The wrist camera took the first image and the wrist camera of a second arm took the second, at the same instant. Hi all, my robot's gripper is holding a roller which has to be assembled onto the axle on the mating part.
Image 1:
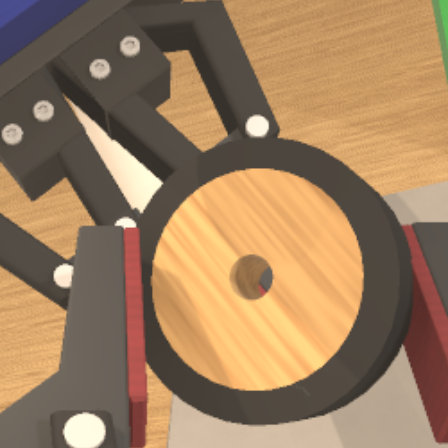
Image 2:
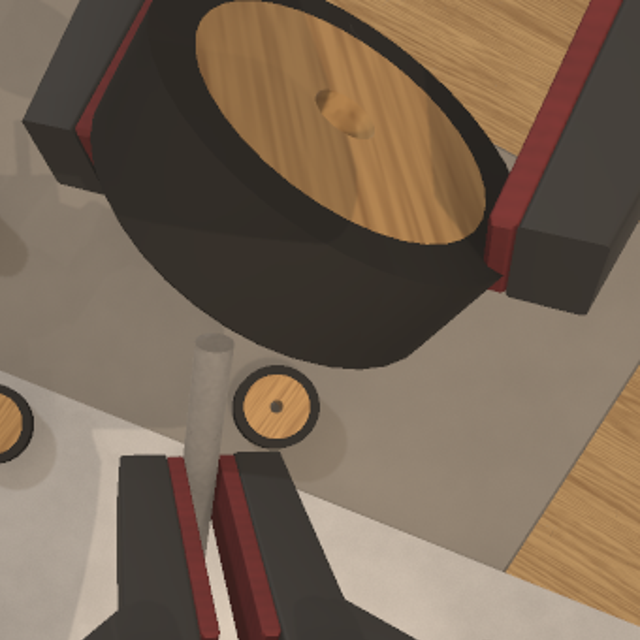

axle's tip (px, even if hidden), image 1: [298, 338]
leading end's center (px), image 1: [278, 285]
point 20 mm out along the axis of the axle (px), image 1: [327, 334]
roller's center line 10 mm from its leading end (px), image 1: [256, 278]
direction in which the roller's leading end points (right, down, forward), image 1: [0.48, 0.16, 0.86]
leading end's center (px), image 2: [267, 211]
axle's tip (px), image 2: [214, 342]
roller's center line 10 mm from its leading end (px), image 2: [330, 132]
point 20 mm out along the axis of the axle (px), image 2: [233, 184]
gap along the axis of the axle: 21.1 mm
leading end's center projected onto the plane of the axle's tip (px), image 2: [241, 388]
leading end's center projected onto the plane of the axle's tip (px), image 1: [254, 296]
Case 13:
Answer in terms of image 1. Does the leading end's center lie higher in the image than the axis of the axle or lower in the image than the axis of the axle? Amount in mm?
7.2 mm higher
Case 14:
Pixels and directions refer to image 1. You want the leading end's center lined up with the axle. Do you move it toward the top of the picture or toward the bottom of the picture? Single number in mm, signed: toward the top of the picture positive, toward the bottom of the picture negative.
-7.2
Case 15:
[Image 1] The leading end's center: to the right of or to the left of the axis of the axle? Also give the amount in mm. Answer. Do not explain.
7.3 mm left
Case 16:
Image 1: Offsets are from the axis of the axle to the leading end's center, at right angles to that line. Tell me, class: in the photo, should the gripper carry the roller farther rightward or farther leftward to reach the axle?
It should carry it farther rightward.
